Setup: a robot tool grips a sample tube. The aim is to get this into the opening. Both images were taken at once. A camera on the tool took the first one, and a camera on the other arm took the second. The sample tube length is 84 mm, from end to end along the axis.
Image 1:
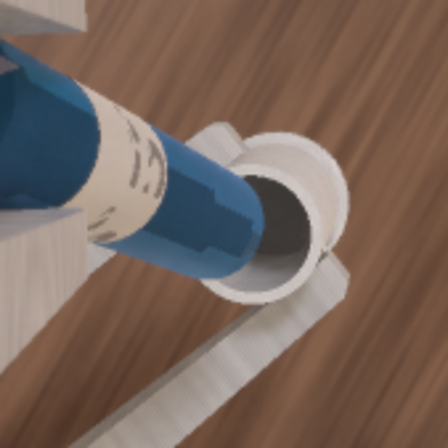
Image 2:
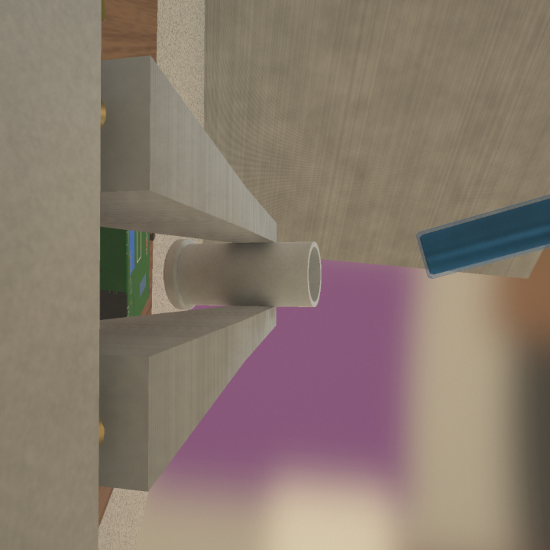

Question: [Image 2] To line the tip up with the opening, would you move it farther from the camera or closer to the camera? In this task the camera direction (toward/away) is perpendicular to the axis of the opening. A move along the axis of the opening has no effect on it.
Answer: closer

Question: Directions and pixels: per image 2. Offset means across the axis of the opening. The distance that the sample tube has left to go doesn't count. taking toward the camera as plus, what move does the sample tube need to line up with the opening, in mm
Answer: +1.4 mm

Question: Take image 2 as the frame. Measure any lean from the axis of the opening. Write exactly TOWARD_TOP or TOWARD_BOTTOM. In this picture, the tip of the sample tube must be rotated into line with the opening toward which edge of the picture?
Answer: TOWARD_TOP

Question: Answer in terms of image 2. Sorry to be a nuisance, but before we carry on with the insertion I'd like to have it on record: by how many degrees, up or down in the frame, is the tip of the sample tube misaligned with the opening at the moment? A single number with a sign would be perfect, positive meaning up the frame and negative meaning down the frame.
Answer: -15°

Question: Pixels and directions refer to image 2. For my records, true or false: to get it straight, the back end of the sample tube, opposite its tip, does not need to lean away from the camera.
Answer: True

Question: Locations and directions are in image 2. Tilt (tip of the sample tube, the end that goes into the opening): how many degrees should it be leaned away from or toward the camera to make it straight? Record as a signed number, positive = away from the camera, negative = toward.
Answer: 2°

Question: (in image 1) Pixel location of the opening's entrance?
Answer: (252, 234)

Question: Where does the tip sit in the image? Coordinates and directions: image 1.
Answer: (210, 224)

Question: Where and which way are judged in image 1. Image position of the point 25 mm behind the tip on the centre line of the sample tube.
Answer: (151, 197)

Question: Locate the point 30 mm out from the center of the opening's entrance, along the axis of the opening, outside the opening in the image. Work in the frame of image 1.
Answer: (228, 264)

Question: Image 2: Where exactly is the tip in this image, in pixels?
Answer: (421, 256)

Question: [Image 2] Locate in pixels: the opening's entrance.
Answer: (314, 274)

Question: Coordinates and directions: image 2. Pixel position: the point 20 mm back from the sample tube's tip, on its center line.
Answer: (496, 235)

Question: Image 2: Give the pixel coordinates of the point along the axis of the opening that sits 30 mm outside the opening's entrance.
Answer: (421, 274)

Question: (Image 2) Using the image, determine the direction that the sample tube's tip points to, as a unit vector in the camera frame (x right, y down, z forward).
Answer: [-0.93, 0.27, 0.24]

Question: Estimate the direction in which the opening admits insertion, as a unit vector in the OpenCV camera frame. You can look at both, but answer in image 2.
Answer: [-0.96, 0.00, 0.28]

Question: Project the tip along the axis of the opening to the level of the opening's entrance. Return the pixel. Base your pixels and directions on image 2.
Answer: (315, 257)

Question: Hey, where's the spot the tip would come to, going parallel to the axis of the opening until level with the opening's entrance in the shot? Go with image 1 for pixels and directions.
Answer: (236, 199)

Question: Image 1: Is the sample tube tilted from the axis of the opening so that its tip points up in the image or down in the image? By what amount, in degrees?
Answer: 13° down

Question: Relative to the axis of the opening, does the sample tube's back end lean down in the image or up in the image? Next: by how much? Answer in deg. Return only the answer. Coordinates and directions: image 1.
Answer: 13° up
